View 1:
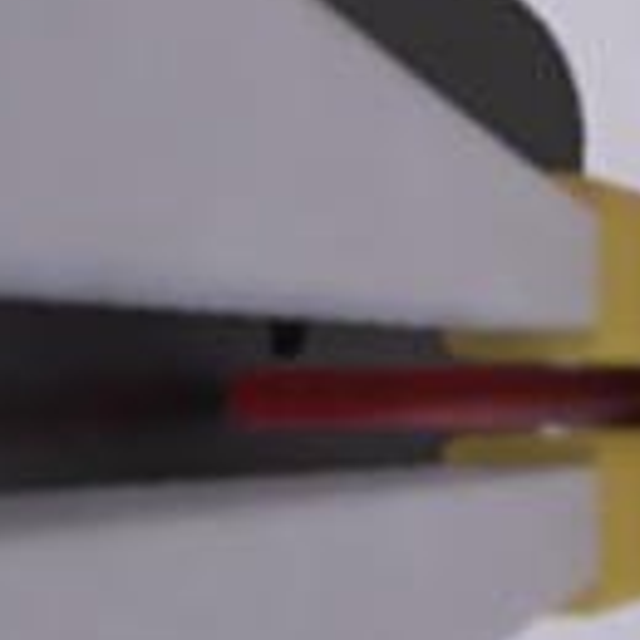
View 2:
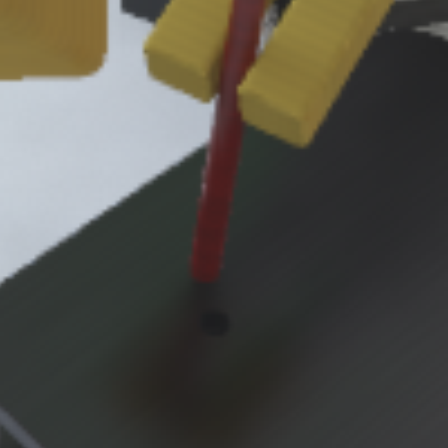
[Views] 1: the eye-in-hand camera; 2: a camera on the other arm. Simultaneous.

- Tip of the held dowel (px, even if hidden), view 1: [244, 396]
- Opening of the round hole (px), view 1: [285, 330]
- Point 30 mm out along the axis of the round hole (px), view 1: [620, 311]
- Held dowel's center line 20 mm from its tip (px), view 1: [451, 396]
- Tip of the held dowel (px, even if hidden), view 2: [204, 273]
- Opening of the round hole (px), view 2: [214, 323]
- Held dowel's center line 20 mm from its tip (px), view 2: [220, 171]
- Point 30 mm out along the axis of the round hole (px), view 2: [239, 183]
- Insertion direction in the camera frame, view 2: [-0.17, 0.53, 0.83]
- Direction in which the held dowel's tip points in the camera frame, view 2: [-0.18, 0.60, 0.78]
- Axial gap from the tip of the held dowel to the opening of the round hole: 1.5 mm
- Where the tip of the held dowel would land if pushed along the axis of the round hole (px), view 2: [203, 280]
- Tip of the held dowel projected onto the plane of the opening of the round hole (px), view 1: [228, 396]
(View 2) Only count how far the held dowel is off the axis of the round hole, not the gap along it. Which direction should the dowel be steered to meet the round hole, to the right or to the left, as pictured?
It should be steered to the right.
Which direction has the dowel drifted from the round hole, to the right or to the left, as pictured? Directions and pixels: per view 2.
It has drifted to the left.
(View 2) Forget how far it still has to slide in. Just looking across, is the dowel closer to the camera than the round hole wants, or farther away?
farther away
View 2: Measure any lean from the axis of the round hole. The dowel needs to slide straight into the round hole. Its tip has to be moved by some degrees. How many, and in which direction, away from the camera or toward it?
5 degrees, away from the camera.
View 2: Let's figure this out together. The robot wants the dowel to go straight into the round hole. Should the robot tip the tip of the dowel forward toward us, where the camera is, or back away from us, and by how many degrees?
Back away from us, 5 degrees.
